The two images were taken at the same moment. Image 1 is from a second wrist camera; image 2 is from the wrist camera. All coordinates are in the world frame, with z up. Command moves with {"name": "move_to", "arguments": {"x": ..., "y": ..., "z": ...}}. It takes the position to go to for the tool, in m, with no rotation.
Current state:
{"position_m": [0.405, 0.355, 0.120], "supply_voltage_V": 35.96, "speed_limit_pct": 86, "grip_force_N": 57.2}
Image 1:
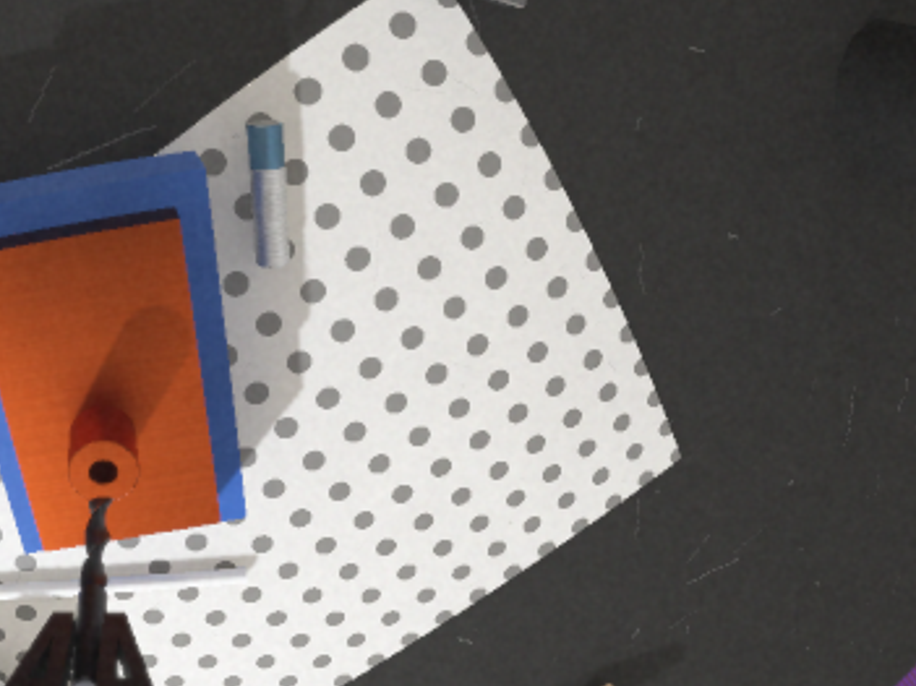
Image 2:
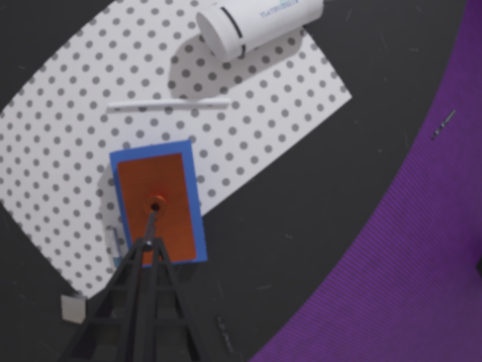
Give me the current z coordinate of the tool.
0.120

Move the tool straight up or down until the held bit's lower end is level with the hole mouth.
{"name": "move_to", "arguments": {"x": 0.405, "y": 0.355, "z": 0.106}}

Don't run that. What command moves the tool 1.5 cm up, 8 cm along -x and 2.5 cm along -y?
{"name": "move_to", "arguments": {"x": 0.325, "y": 0.330, "z": 0.135}}
